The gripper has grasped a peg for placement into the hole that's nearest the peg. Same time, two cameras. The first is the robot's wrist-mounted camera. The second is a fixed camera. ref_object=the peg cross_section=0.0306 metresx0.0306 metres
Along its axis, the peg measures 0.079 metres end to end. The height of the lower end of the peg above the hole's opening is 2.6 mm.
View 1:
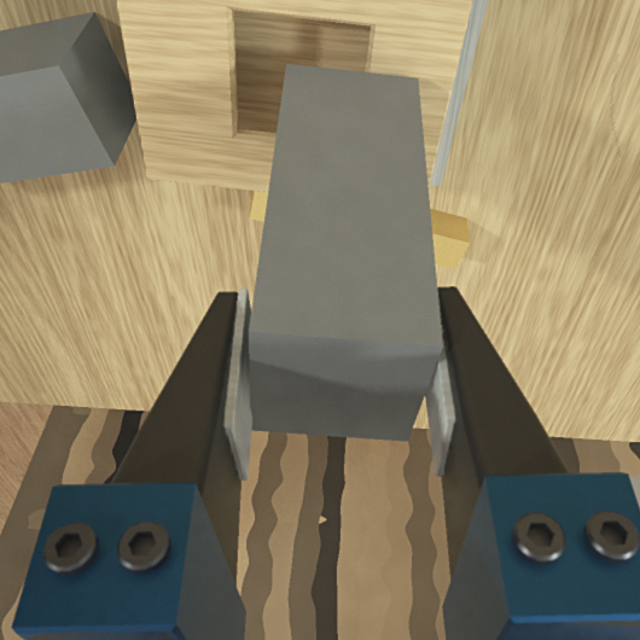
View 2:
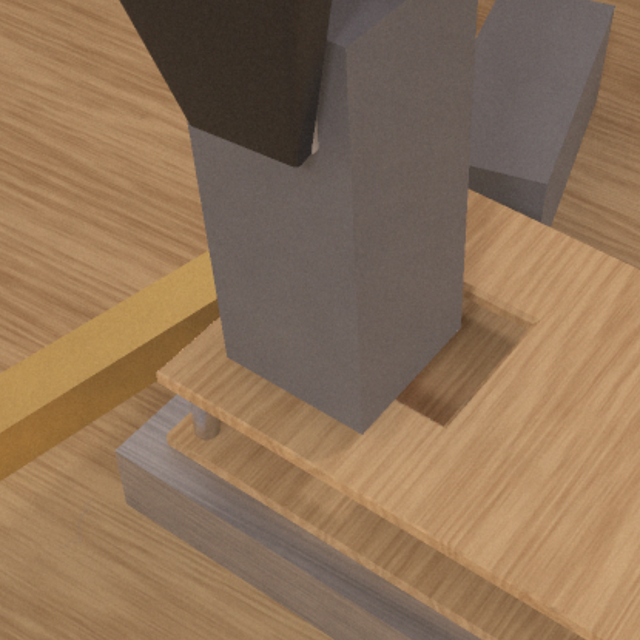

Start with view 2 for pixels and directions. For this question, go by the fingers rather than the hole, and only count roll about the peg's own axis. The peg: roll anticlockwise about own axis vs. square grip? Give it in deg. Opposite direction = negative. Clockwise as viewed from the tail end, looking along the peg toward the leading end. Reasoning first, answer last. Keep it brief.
Across its leading end, its midline runs from x=280, y=306 to x=413, y=379
Square in the fingers, that would run from x=275, y=312 to x=418, y=372
So it's rolled about 7° clockwise
Answer: -7

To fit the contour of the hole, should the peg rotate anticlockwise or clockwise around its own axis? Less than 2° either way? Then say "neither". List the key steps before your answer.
Across its leading end, its midline runs from x=280, y=306 to x=413, y=379
Matched to the hole, that would run from x=279, y=307 to x=414, y=378
So it's rolled about 1° clockwise
Answer: neither

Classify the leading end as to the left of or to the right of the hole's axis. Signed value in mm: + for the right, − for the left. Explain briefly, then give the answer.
Leading end at x=345, y=342, hole at x=420, y=332
Gap along the axis ≈ 2.6 mm
Pushed straight in, it lands at x=345, y=351
Its miss has a component of 74.1 px to the left
Scale that way ≈ 5.35 px/mm
Offset = 74.1 / 5.35 = 13.9 mm
Answer: -13.9

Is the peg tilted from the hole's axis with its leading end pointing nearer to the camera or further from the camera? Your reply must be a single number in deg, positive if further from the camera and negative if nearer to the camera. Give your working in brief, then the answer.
Leading end at x=345, y=342
50 mm back along its center line: x=333, y=125
If it were straight, that would be at x=347, y=121
The difference has a component of 4.1 px nearer to the camera
At about 4.03 px/mm, that's 4.1 / 4.03 = 1.0 mm
Its tail end leans asin(1.0 / 50) = 1° that way, so its leading end points further from the camera
Answer: 1

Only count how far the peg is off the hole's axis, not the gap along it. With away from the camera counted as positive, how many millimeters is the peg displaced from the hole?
-5.7 mm

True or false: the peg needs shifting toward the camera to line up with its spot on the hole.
False

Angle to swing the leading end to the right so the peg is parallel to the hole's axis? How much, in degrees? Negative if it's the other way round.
-2
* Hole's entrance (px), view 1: x=298, y=85
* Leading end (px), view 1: x=345, y=128
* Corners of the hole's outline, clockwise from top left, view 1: x=231, y=11, x=370, y=28, x=356, y=148, x=236, y=135
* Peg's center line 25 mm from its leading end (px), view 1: x=343, y=193
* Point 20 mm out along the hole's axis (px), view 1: x=289, y=132
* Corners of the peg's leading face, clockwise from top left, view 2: x=226, y=357, x=330, y=260, x=460, y=327, x=362, y=435
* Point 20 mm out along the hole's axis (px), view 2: x=426, y=255
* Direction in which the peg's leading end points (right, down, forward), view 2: [-0.01, 0.66, 0.75]
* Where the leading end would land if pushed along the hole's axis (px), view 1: x=346, y=122
